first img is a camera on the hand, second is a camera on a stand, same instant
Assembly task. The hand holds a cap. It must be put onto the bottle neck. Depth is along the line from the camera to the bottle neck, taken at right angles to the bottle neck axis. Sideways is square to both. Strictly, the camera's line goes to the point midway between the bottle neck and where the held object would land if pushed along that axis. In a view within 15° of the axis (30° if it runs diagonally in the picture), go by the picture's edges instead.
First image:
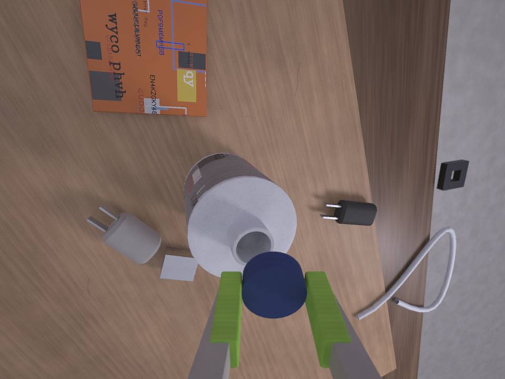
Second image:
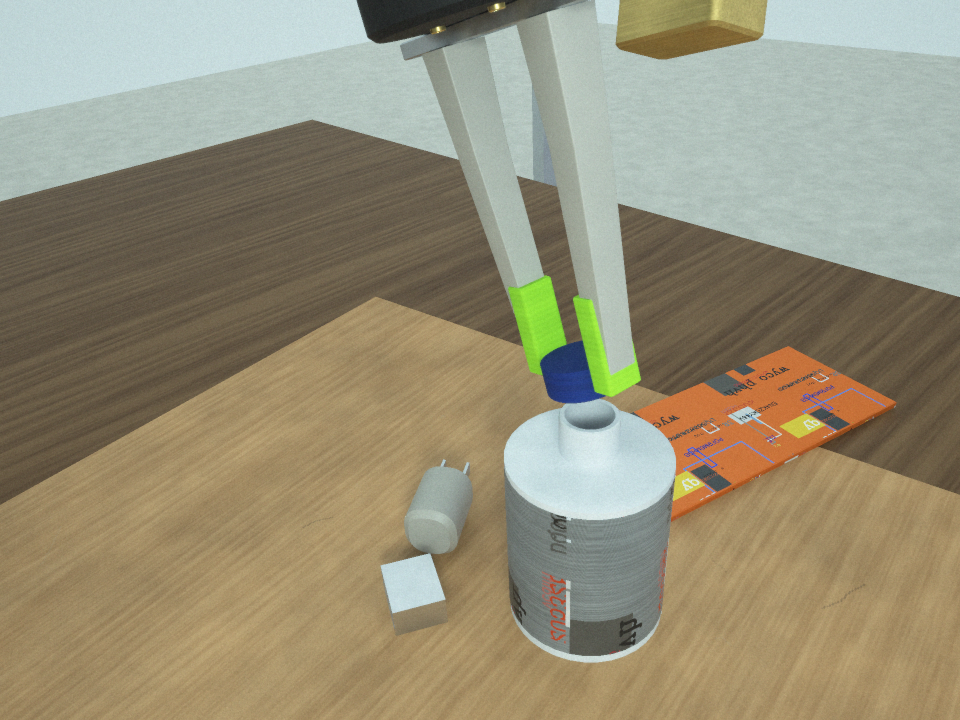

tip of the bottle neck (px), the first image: (254, 247)
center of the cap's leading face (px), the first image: (272, 275)
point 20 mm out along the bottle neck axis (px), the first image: (266, 270)
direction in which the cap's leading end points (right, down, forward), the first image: [0.00, -0.39, 0.92]
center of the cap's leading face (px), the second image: (586, 385)
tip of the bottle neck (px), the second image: (589, 414)
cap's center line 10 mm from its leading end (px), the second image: (580, 360)
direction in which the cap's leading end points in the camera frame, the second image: [0.26, 0.90, 0.34]
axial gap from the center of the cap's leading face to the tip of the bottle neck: 18 mm
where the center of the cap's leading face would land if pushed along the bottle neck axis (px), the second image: (585, 424)
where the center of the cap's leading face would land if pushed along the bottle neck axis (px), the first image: (261, 256)
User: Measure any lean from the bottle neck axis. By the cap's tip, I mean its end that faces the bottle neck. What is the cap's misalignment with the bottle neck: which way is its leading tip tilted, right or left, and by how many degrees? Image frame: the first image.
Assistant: Right, 16 degrees
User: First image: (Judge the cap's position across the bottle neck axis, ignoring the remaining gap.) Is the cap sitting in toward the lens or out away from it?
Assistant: out
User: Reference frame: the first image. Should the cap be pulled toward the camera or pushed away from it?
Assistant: pulled
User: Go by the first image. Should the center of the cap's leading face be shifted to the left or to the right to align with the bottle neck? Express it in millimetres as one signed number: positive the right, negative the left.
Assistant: -1
